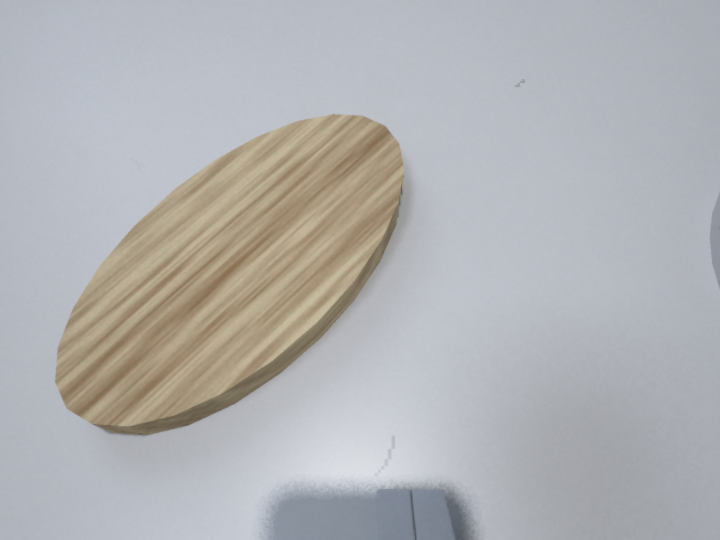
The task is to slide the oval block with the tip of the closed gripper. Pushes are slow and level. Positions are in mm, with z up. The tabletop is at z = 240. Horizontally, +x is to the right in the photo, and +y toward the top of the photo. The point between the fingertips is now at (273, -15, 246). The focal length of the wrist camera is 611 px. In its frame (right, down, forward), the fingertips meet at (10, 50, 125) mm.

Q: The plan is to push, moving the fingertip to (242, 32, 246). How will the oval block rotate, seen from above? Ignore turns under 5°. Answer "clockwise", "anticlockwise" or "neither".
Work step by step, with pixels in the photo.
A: The push goes from (409, 513) to (272, 297).
In the photo, it goes mostly up.
The center of mass is at (246, 263).
The push's line passes through the center of mass.
Pushing up, through the center of mass, slides it with almost no turn.
Answer: neither

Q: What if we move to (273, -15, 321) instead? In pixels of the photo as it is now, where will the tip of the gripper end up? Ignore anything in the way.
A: (470, 483)

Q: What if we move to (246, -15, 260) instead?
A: (270, 510)
